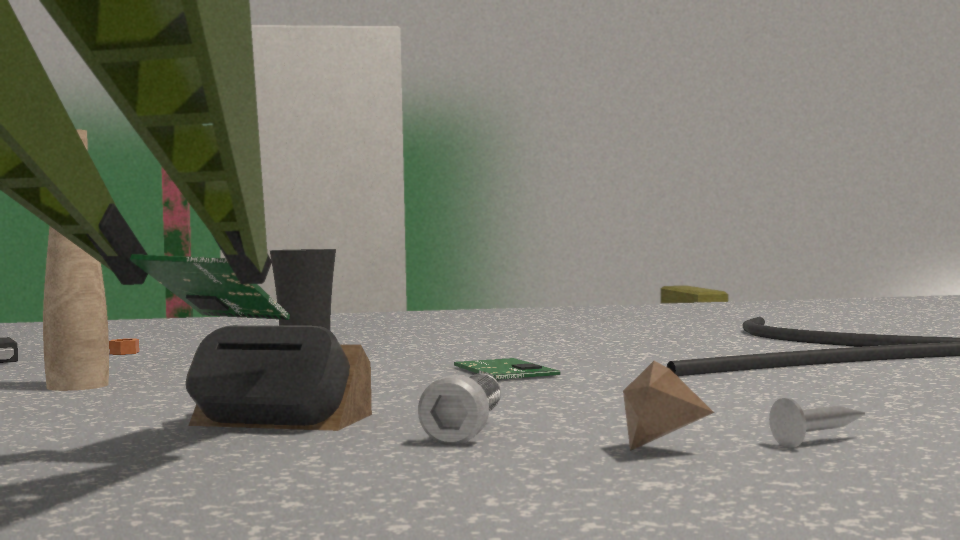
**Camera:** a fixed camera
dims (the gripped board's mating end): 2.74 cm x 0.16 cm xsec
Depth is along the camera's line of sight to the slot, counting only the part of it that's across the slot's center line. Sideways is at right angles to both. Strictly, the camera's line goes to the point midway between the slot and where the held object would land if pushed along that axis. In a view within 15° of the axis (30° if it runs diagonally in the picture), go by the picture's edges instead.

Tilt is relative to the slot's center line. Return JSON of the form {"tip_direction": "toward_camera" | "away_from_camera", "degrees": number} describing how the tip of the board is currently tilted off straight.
{"tip_direction": "away_from_camera", "degrees": 17.2}
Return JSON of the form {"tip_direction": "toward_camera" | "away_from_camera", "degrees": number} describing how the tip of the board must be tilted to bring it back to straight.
{"tip_direction": "toward_camera", "degrees": 17.2}
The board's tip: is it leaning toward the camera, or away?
away
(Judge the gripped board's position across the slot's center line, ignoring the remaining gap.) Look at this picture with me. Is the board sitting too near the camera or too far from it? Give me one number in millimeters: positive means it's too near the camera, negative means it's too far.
-3.6 mm
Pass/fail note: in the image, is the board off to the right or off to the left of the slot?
Off to the right
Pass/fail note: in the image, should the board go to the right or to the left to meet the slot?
To the left
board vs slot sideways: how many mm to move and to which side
2.0 mm, left
